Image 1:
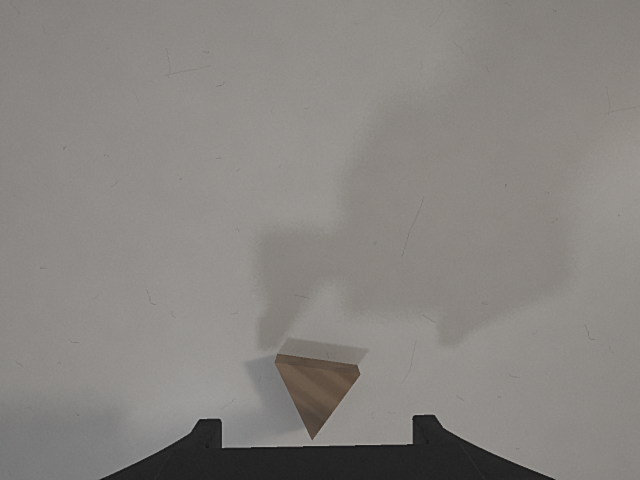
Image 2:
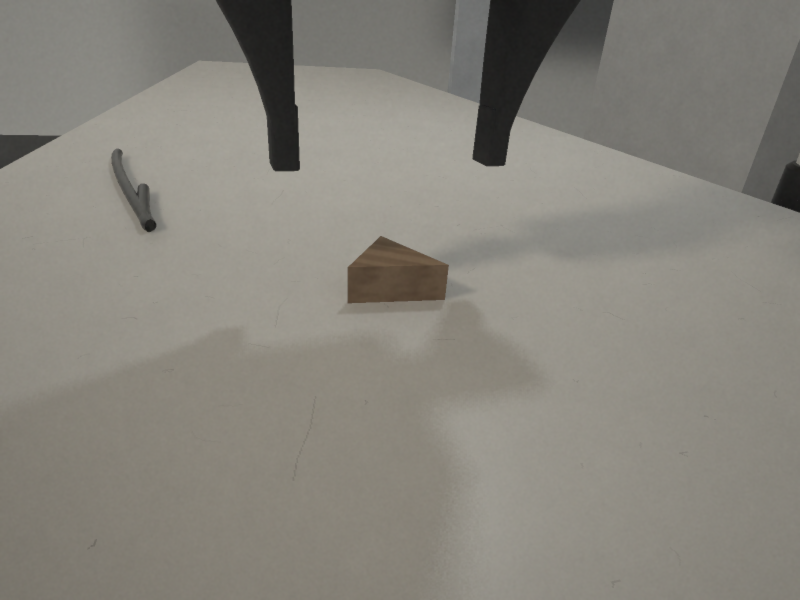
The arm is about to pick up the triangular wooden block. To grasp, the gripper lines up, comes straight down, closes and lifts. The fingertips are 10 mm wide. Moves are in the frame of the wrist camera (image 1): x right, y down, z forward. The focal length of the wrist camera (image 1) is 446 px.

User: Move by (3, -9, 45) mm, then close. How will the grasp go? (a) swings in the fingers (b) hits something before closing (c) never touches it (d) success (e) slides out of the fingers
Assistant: d

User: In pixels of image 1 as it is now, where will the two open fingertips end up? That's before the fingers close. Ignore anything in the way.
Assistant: (249, 373) and (398, 371)
